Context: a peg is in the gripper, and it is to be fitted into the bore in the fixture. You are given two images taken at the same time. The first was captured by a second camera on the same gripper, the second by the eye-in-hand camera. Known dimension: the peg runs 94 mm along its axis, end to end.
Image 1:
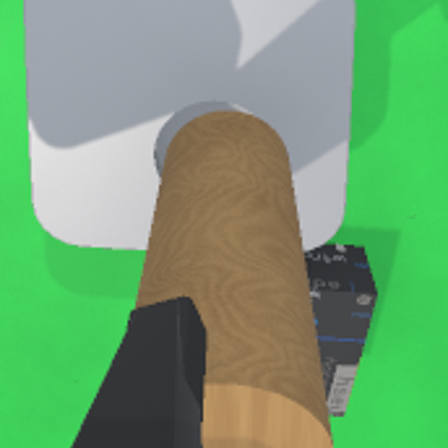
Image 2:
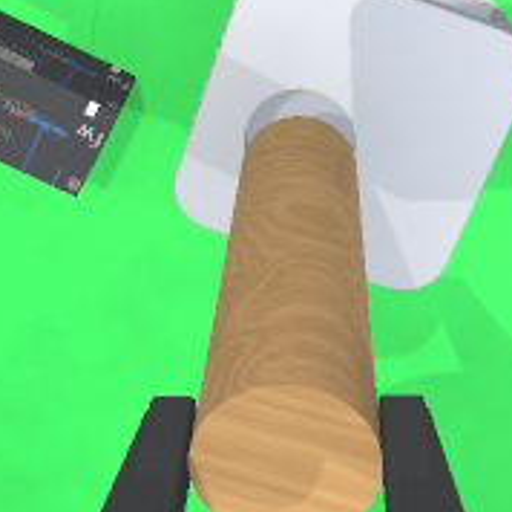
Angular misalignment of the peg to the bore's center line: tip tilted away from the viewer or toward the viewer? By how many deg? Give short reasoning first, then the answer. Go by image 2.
If it were straight, the peg would be seen about 26° from end-on
It's seen about 26° from end-on
Its back end leans 26 - 26 = 0°
Final answer: 0°

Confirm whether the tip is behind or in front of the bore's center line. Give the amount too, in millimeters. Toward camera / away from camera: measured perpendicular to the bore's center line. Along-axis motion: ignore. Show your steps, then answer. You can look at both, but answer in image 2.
Image 2: tip at (299, 169), bore at (299, 141)
Image 1: tip at (226, 167), bore at (214, 156)
Let g be the gap along the axis, d the offset away from image 2's camera, and s the offset to the right in image 2
s ≈ 0.2 mm
In image 2 it looks 6.6 mm out along the axis: 0.41 g + 0.91 d = 6.6
In image 1 it looks 2.4 mm out along the axis: 0.39 g - 0.31 d - 0.87 s = 2.4
Solving: g = 9.1 mm, d = 3.2 mm
Final answer: 3.2 mm behind
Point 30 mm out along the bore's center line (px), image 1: (210, 214)
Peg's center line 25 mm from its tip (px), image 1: (225, 218)
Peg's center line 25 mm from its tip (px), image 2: (296, 221)
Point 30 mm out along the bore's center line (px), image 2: (296, 198)
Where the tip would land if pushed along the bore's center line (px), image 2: (300, 153)
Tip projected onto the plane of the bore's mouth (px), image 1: (227, 151)

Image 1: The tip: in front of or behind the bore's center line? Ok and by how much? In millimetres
1.2 mm in front

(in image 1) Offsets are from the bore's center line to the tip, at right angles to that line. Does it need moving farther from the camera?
Yes.
